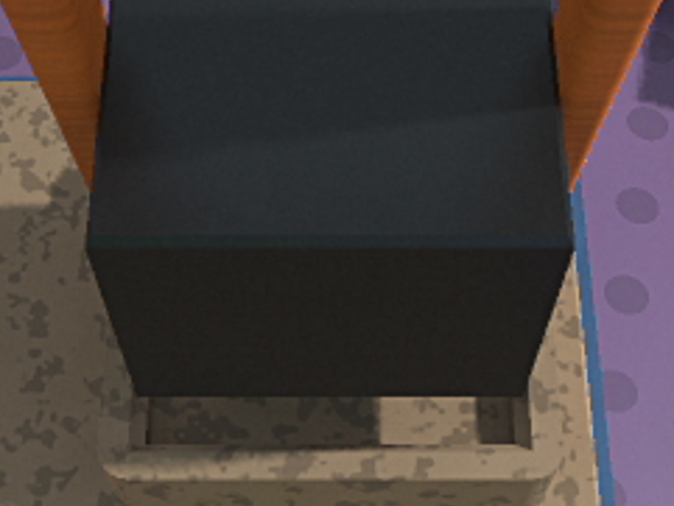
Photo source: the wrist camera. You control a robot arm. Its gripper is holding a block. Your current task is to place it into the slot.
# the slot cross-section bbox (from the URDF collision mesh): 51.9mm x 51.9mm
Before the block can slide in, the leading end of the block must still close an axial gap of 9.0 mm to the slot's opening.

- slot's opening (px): (330, 280)
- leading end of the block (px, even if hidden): (330, 241)
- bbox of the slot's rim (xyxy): [142, 140, 517, 438]
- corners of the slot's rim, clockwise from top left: (164, 140), (496, 140), (517, 438), (142, 438)
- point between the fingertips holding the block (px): (330, 183)
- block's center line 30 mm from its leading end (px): (330, 74)
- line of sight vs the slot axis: 35°
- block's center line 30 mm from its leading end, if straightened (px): (330, 74)
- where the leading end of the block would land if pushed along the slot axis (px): (329, 279)

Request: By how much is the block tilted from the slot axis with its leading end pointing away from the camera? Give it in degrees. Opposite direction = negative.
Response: 0

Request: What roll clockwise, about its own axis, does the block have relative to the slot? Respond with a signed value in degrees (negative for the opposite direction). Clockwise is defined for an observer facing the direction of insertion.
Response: 0
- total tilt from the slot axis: 0°
